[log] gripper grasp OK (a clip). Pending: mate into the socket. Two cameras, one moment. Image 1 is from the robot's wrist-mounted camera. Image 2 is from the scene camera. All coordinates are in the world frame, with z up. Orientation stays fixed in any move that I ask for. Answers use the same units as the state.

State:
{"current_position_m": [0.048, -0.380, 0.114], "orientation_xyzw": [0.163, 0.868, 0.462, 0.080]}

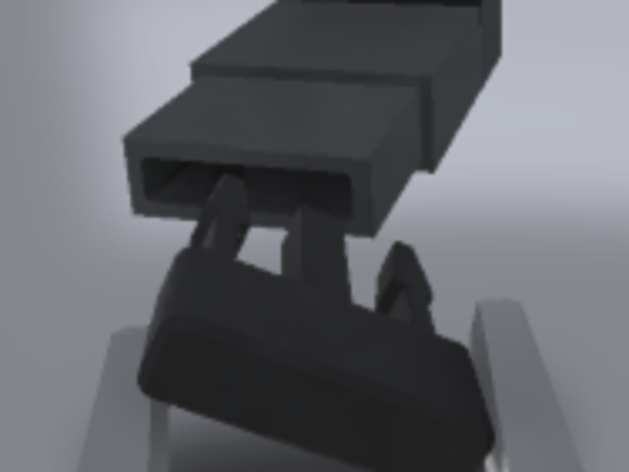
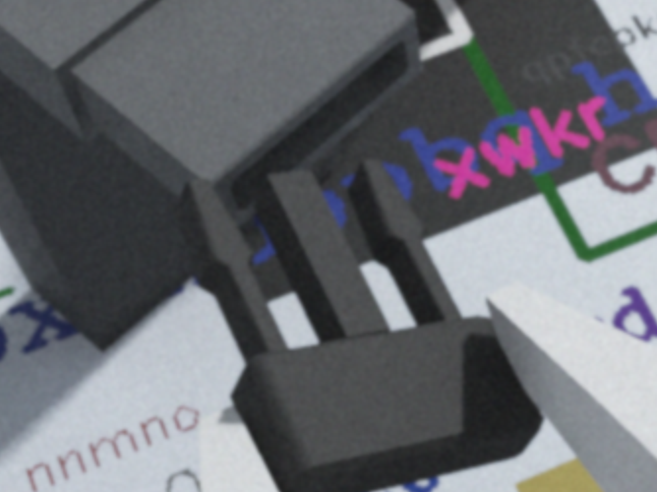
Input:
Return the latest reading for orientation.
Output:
[0.163, 0.868, 0.462, 0.080]
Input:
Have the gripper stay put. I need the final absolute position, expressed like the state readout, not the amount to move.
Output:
[0.048, -0.380, 0.114]
